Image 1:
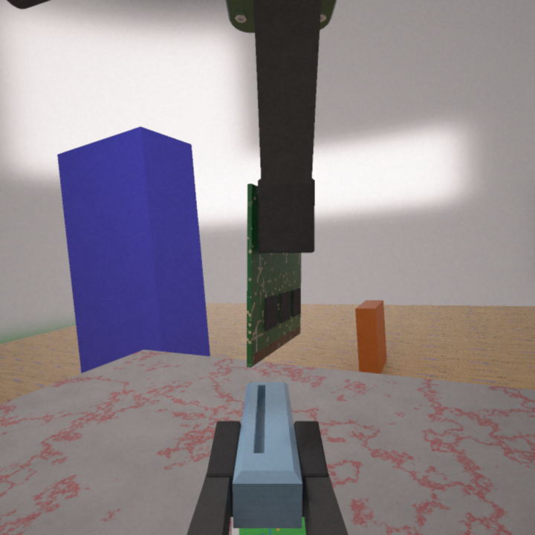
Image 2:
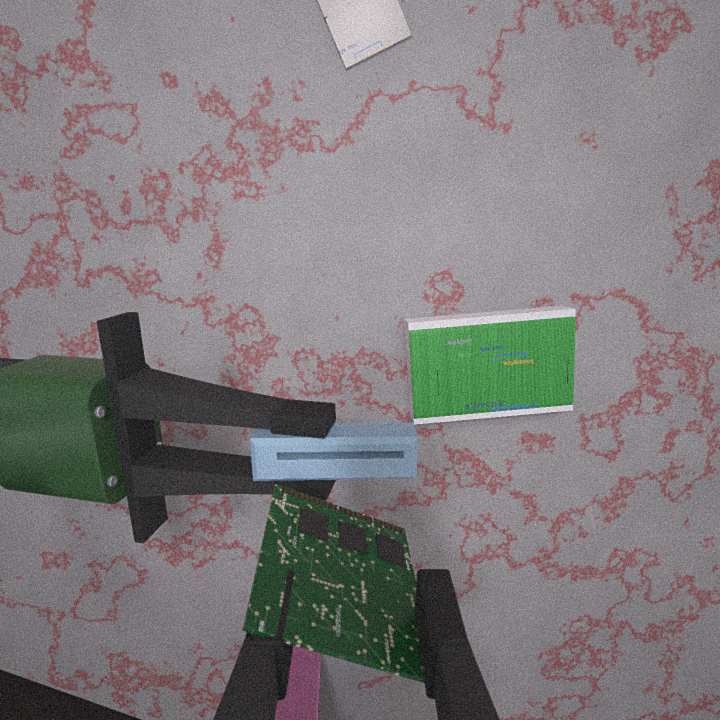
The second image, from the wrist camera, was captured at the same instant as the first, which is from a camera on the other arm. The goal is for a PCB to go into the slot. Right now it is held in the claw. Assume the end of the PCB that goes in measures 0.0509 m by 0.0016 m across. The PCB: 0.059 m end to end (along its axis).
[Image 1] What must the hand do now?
Roll the PCB 24° counterclockwise, as seen from its back end. Move the PCB 7 mm left. Then push it straight in.
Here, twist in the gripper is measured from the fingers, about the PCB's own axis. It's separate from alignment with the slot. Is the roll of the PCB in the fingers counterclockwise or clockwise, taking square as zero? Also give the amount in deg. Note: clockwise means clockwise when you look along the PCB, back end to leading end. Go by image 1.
clockwise, 24°
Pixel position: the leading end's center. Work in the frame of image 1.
(278, 347)
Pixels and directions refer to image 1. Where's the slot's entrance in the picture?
(260, 412)
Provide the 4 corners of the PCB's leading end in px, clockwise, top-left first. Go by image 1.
(247, 366), (296, 333), (300, 334), (251, 367)
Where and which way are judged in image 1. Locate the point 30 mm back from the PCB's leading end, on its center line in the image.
(278, 271)
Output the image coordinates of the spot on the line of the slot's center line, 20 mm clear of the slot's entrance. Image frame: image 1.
(260, 363)
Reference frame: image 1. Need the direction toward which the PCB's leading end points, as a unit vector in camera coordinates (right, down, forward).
[-0.01, 1.00, 0.05]
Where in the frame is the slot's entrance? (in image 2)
(340, 455)
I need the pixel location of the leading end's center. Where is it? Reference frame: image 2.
(341, 508)
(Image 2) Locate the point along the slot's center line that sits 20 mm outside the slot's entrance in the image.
(340, 482)
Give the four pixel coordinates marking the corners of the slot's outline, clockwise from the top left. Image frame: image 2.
(276, 452), (404, 451), (403, 458), (276, 460)
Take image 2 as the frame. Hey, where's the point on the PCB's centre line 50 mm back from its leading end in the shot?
(343, 624)
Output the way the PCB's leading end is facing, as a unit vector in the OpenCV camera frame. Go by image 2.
[-0.05, -0.30, 0.95]
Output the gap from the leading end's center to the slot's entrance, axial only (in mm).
26 mm
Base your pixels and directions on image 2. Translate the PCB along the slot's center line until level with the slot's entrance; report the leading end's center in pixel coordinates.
(341, 470)
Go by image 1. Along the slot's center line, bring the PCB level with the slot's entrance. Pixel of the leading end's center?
(278, 411)
